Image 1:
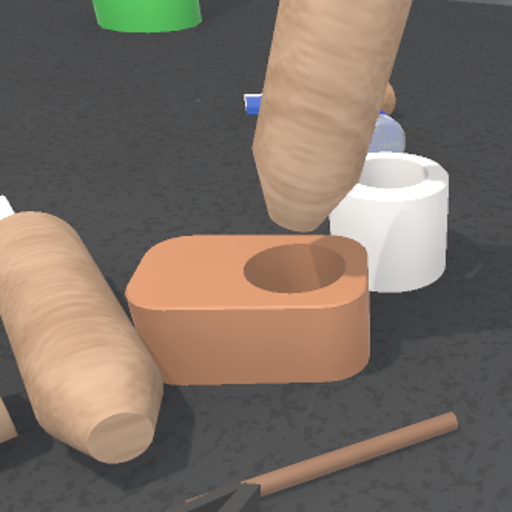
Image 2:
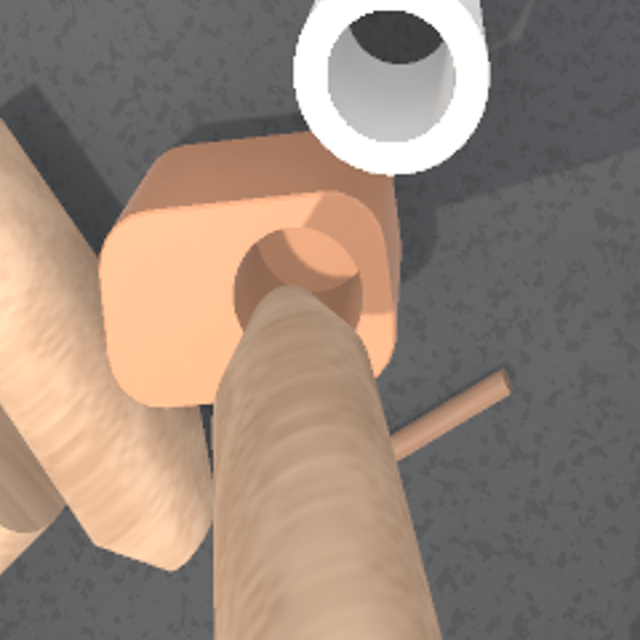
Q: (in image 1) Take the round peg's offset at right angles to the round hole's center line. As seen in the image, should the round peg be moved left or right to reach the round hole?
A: Left
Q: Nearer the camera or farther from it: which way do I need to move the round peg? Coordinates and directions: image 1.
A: Nearer the camera.
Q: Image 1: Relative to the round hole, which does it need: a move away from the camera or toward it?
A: toward
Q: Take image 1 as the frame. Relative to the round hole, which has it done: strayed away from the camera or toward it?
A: away
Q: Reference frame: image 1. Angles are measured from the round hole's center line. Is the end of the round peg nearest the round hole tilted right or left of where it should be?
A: left
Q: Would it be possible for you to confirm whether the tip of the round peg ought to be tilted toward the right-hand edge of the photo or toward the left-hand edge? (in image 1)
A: It ought to be tilted toward the right-hand edge.
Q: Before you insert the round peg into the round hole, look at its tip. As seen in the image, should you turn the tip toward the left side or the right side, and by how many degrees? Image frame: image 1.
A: The right side, 17 degrees
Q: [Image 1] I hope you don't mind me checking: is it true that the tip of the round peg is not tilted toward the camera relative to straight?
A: Yes
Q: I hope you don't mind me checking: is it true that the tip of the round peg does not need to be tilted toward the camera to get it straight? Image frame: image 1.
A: No
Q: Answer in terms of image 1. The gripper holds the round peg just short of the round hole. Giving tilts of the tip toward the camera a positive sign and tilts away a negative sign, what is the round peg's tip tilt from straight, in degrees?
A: -4°
